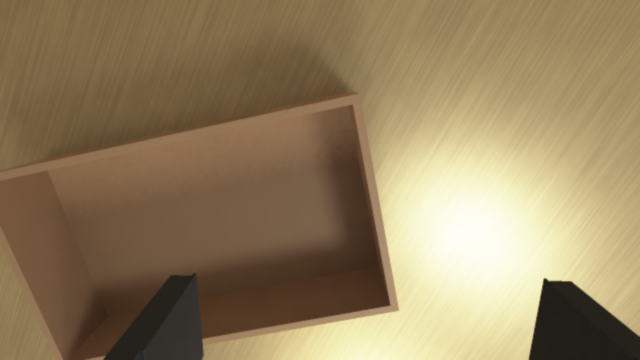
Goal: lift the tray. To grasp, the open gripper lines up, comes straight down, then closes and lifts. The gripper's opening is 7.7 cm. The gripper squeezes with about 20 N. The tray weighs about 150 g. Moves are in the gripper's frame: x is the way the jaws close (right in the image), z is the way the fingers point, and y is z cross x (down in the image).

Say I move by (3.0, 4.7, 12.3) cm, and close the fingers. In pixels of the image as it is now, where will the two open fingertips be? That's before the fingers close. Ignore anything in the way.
(326, 255) and (457, 257)

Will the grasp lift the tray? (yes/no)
yes

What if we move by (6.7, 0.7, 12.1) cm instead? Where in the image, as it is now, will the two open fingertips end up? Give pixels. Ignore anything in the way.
(393, 193) and (533, 194)

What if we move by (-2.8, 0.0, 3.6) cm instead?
(150, 246) and (385, 249)

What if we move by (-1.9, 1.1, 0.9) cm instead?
(144, 327) and (435, 332)

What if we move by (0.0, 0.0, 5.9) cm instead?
(251, 221) and (449, 223)

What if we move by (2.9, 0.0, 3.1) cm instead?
(326, 255) and (574, 259)

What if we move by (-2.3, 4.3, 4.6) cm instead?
(188, 338) and (389, 342)

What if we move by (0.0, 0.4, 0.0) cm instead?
(201, 328) and (532, 334)
